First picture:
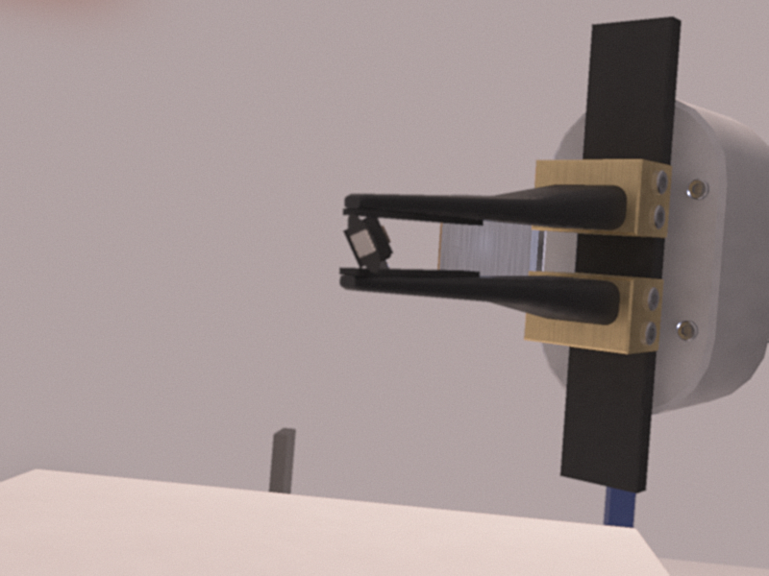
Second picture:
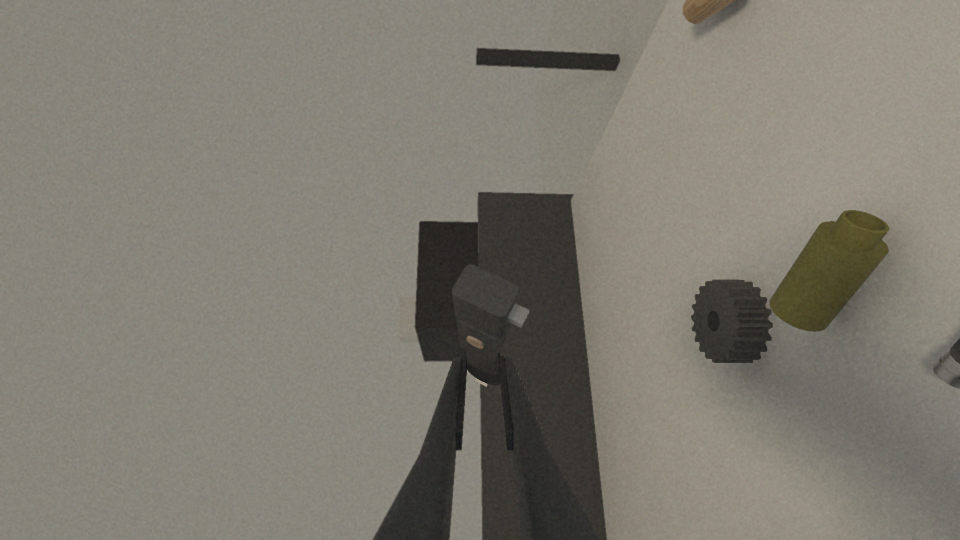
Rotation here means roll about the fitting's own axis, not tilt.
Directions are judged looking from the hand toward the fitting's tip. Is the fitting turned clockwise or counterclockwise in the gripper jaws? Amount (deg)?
clockwise, 28°
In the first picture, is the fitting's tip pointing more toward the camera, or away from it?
toward
